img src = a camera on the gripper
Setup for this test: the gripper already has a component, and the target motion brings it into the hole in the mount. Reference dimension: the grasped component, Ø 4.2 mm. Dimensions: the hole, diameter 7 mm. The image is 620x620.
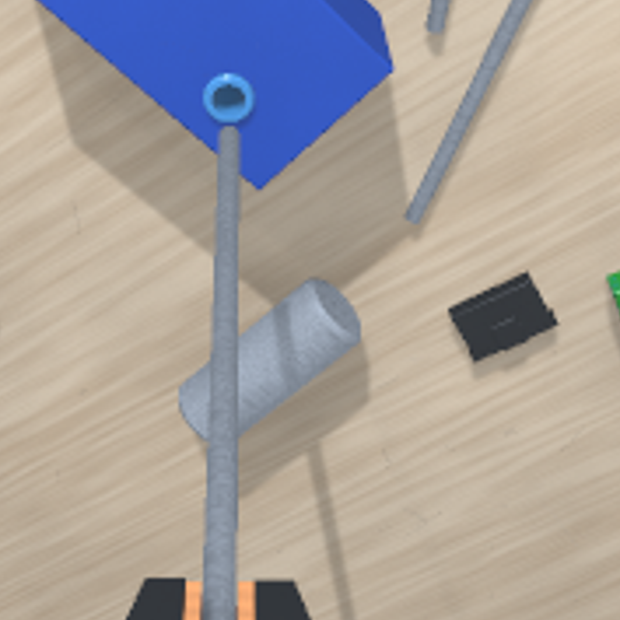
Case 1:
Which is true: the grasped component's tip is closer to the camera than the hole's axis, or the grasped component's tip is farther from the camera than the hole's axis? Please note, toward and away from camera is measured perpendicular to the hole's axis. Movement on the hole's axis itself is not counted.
farther
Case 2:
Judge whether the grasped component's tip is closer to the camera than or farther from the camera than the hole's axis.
farther
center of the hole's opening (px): (228, 100)
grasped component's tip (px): (229, 135)
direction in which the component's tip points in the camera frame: [-0.01, -0.57, 0.82]
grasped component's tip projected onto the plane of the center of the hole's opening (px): (229, 111)
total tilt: 0 degrees
